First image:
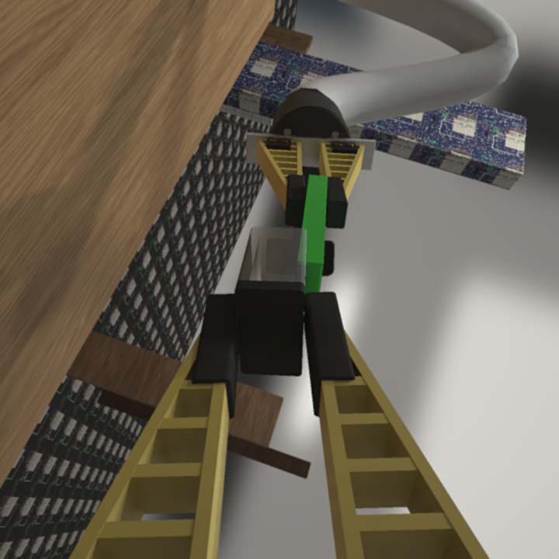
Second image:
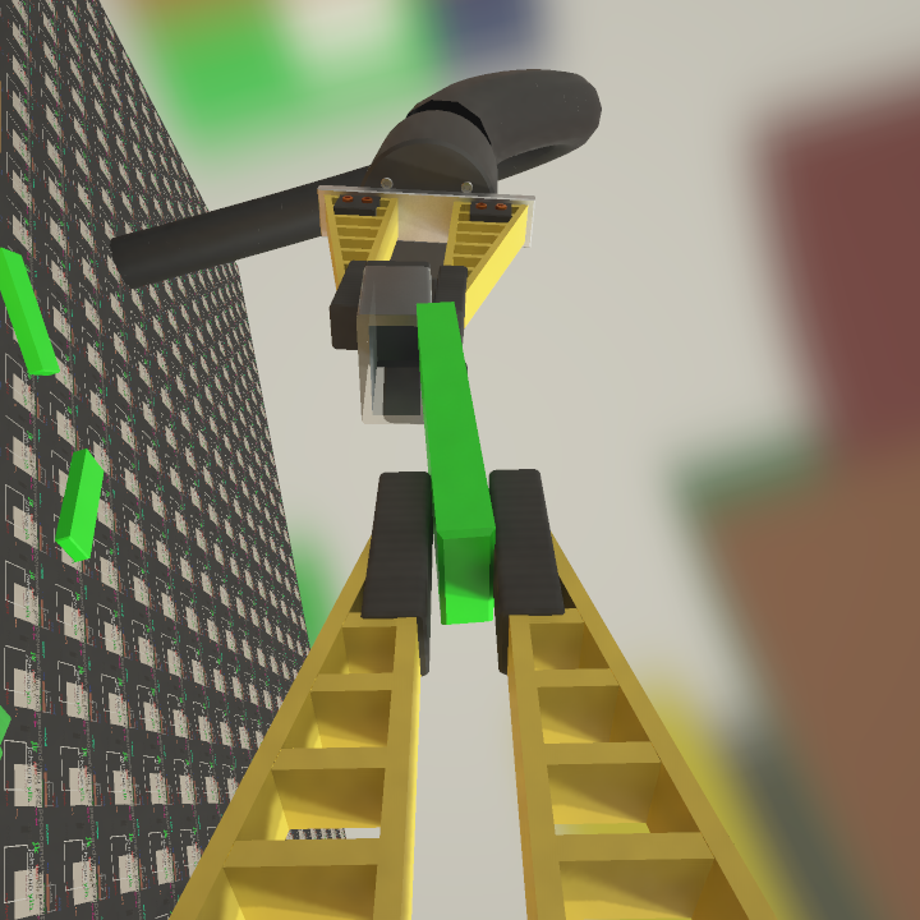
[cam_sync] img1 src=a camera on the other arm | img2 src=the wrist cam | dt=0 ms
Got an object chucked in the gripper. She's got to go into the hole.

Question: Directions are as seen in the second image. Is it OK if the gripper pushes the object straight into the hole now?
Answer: Not yet. Tilt the object's tail end 2° to the left, pivoting on its tip. Turn it 3° clockwise, as seen from its tail end. Move the object 11.1 mm to the left and 9.7 mm away from the viewer. Then push it straight in.
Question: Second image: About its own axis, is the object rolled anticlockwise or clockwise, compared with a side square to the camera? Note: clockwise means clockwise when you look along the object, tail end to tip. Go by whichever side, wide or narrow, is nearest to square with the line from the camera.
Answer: clockwise
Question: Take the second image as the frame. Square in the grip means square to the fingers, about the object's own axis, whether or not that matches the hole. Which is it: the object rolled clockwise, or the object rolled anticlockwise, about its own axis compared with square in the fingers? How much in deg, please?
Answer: 0°
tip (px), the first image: (307, 289)
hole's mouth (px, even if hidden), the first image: (278, 268)
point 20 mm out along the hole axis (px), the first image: (282, 242)
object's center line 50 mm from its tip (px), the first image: (313, 226)
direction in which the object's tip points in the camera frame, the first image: [-0.11, 0.58, -0.80]
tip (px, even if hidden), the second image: (436, 342)
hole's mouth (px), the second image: (395, 372)
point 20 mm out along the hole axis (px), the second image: (393, 412)
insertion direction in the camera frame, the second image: [-0.04, -0.60, 0.80]
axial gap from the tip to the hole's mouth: 0.7 mm
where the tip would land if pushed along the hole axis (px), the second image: (436, 341)
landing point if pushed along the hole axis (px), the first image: (307, 290)
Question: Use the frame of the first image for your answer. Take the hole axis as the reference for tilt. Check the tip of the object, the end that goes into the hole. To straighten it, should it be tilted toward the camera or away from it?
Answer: Toward the camera
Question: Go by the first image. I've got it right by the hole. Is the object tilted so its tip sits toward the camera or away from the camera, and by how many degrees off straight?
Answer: Tip away from the camera, 2°
